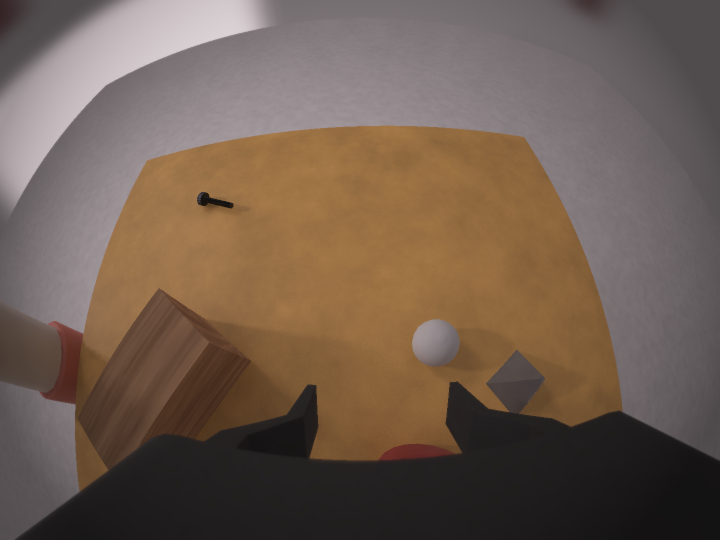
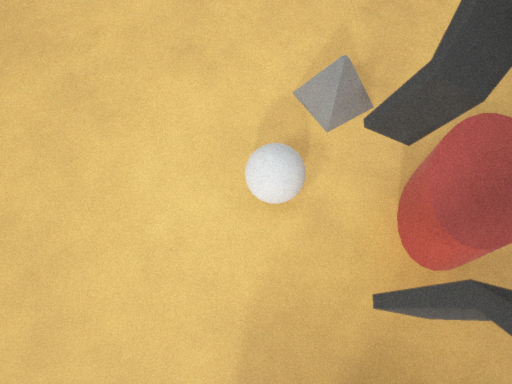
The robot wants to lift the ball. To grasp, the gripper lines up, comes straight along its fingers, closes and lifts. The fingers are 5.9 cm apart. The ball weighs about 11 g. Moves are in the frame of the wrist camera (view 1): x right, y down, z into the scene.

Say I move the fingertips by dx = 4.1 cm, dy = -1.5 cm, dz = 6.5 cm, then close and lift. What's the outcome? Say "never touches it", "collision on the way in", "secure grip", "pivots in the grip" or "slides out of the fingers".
secure grip

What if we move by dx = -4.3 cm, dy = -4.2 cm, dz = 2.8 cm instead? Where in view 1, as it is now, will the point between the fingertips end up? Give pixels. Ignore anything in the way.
(296, 307)

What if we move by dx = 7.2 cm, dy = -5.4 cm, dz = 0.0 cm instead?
(535, 284)

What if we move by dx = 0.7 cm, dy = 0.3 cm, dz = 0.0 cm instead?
(397, 412)

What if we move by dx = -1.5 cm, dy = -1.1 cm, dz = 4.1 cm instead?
(351, 356)

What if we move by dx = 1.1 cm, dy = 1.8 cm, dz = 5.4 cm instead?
(393, 392)

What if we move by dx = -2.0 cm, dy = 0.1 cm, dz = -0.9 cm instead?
(336, 418)

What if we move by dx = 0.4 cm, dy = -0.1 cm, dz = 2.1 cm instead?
(387, 387)

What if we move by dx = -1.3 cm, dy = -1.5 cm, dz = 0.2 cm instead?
(354, 376)
